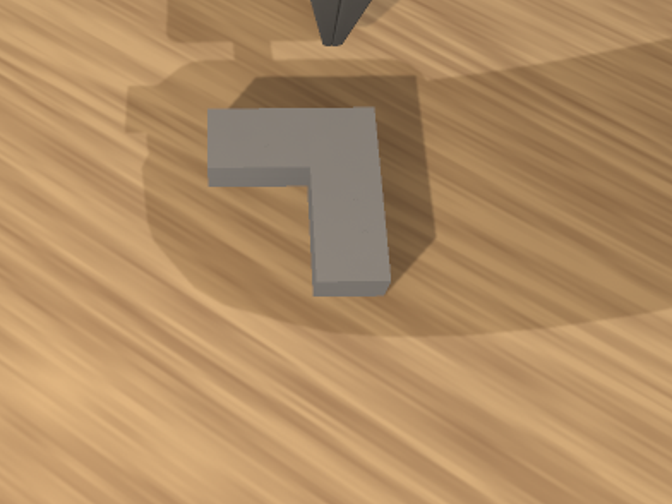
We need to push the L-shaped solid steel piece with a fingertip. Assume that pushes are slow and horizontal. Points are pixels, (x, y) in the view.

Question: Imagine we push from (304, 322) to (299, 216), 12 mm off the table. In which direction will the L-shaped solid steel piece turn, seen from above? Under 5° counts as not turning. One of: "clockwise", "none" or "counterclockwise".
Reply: none
